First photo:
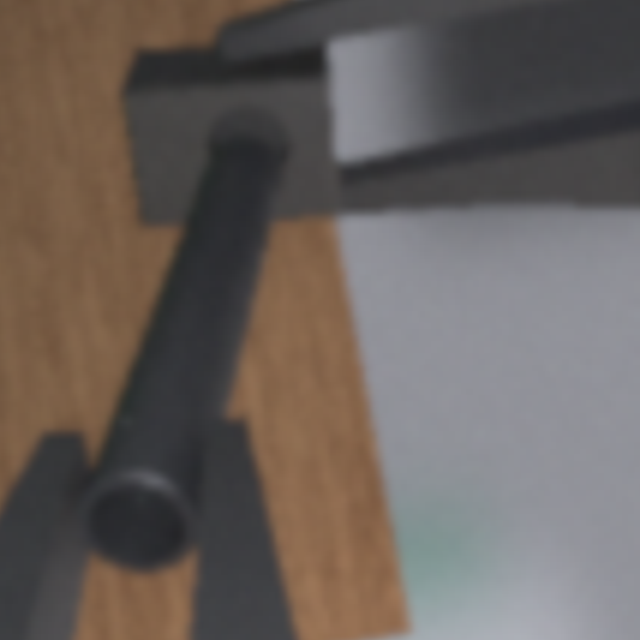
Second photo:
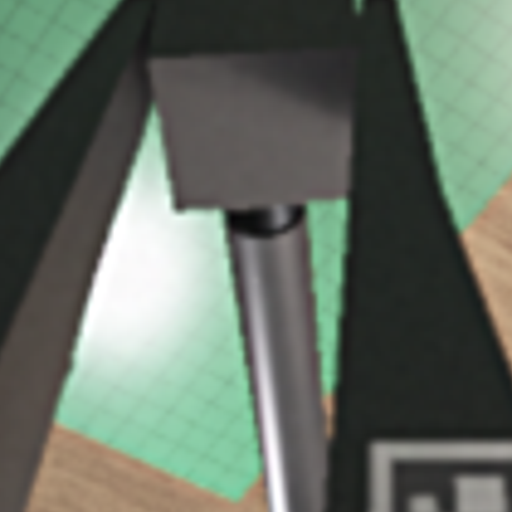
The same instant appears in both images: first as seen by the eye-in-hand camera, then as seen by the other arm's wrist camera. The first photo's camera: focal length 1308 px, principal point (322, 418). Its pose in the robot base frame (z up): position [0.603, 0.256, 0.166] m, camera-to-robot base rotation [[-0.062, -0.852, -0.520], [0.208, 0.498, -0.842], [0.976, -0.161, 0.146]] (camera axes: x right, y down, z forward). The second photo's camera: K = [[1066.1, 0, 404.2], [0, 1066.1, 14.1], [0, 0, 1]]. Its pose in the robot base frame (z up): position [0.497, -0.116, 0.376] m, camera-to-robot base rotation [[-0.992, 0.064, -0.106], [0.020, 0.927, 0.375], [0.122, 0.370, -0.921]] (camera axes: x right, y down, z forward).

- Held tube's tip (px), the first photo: (245, 172)
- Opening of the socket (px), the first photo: (248, 145)
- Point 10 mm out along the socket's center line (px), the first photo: (246, 161)
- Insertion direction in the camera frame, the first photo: [-0.01, -0.52, 0.85]
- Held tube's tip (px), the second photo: (264, 205)
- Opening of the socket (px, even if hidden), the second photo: (258, 138)
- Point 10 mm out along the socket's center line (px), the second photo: (261, 179)
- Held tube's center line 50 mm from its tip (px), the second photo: (283, 359)
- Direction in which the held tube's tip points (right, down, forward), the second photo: [0.00, -0.79, -0.62]
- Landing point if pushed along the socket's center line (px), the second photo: (258, 138)
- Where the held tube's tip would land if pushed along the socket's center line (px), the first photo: (248, 145)

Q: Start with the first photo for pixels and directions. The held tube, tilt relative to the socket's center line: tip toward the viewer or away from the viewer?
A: Toward

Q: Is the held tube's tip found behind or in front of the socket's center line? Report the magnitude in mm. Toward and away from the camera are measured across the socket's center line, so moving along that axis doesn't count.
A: 0.0 mm

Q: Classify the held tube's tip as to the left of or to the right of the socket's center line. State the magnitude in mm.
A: 0.0 mm

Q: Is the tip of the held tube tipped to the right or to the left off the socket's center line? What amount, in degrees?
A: Right, 4°

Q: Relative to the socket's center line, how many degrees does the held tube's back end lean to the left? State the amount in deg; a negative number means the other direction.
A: 4
